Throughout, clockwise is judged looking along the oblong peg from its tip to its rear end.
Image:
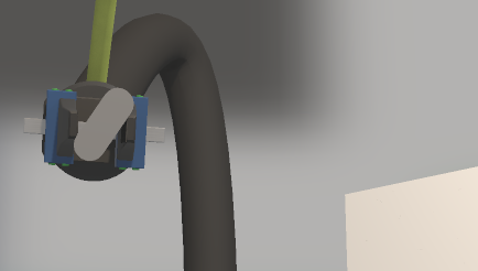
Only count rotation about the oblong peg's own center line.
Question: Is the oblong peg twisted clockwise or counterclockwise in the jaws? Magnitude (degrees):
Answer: Clockwise, 31°
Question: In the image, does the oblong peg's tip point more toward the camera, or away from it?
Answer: Toward
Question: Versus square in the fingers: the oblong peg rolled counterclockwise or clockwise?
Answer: Clockwise
